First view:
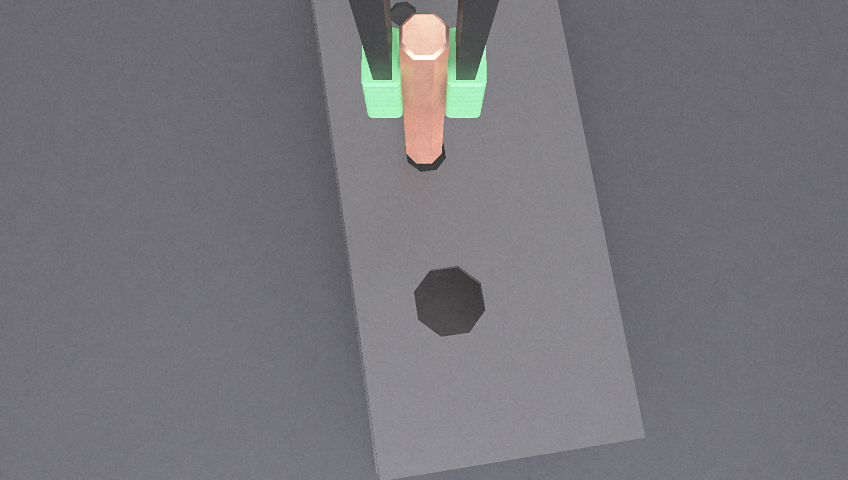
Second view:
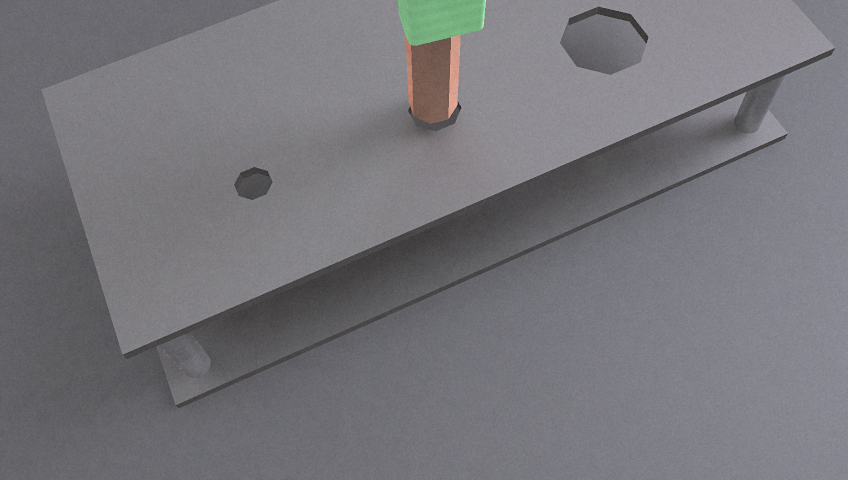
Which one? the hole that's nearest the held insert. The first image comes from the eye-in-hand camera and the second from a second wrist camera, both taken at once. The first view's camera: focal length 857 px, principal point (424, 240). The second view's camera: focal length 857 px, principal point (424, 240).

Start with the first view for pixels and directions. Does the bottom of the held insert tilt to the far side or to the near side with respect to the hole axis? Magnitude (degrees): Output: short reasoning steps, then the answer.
If it were straight, the held insert would be seen about 19° from end-on
It's seen about 17° from end-on
Its rear end leans 19 - 17 = 2° to the near side, so its bottom points to the far side
So: Far side, 2°
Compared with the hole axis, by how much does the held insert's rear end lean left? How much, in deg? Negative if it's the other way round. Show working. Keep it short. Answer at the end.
Bottom at (424, 147)
50 mm back along its center line: (424, 50)
If it were straight, that would be at (451, 43)
The difference has a component of 24.3 px left
At about 6.55 px/mm, that's 24.3 / 6.55 = 3.7 mm
Its rear end leans asin(3.7 / 50) = 4° that way, so its bottom points right
So: 4
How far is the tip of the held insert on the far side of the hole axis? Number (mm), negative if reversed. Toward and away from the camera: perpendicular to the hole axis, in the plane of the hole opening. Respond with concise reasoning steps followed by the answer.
The first view: bottom at (424, 147), hole at (425, 152)
The second view: bottom at (432, 104), hole at (434, 109)
Let g be the gap along the axis, d the offset away from the first view's camera, and s the offset to the right in the first view
s ≈ -0.6 mm
In the first view it looks 0.9 mm out along the axis: 0.32 g + 0.95 d + 0.01 s = 0.9
In the second view it looks 0.8 mm out along the axis: 0.6 g + 0.02 d + 0.8 s = 0.8
Solving: g = 2.1 mm, d = 0.2 mm
So: 0.2
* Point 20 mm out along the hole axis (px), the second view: (428, 26)
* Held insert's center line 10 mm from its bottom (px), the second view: (432, 68)
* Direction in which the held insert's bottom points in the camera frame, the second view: [0.01, 0.40, 0.92]
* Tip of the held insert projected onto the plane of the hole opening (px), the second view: (433, 112)
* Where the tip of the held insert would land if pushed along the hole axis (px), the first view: (423, 150)
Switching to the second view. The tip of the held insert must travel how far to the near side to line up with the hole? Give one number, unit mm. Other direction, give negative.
-0.6
